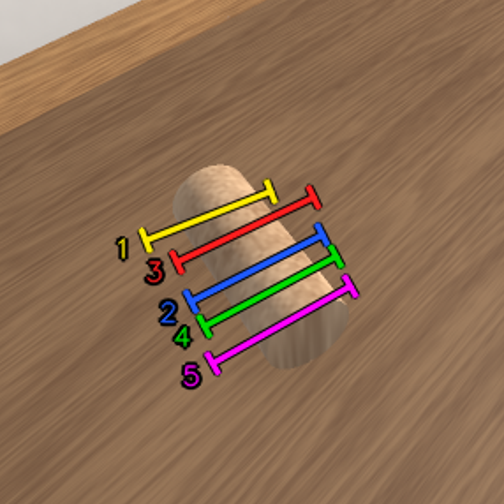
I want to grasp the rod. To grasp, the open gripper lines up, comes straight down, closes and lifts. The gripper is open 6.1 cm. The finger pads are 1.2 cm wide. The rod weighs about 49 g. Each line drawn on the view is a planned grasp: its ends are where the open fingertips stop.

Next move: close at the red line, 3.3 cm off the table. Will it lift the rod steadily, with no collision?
No
